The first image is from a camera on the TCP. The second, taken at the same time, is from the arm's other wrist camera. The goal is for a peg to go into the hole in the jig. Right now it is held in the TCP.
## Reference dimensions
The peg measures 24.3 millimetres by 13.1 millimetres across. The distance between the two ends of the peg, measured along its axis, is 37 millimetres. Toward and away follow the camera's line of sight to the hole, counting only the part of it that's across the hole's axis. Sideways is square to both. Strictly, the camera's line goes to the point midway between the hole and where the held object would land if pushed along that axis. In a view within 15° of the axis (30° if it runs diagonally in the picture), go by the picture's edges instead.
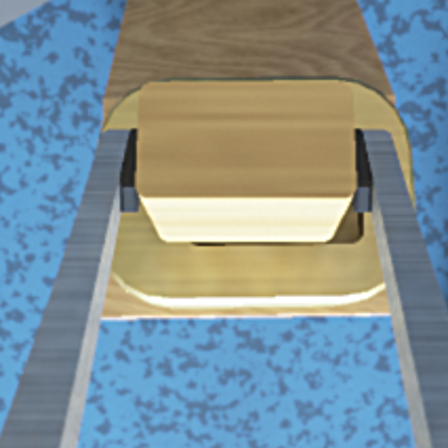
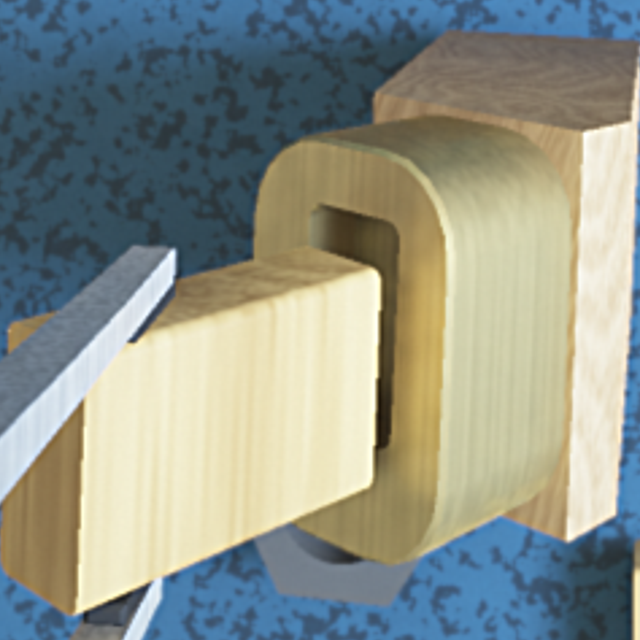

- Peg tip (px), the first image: [246, 192]
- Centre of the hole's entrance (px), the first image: [274, 193]
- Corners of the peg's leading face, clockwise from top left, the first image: [160, 145], [331, 145], [333, 240], [158, 240]
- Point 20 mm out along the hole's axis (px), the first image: [280, 175]
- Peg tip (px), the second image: [335, 364]
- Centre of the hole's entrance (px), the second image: [349, 324]
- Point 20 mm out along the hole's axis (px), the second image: [213, 367]
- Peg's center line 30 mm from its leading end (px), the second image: [107, 442]
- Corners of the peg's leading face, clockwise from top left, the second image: [300, 243], [380, 269], [371, 491], [291, 454]
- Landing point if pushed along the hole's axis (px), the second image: [348, 359]
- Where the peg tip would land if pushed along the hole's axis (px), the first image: [245, 194]
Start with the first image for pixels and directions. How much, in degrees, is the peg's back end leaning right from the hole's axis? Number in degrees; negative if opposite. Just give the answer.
-1
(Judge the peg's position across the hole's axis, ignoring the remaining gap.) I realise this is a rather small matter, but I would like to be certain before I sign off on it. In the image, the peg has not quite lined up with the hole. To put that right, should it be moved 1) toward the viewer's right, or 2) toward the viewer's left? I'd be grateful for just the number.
1
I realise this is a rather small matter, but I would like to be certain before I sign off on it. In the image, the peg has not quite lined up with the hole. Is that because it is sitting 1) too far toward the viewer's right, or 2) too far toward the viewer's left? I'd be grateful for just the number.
2
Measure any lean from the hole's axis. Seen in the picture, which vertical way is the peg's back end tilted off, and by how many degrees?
Up, 2°
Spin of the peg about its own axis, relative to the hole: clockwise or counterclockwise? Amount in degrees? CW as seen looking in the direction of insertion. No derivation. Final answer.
Clockwise, 1°
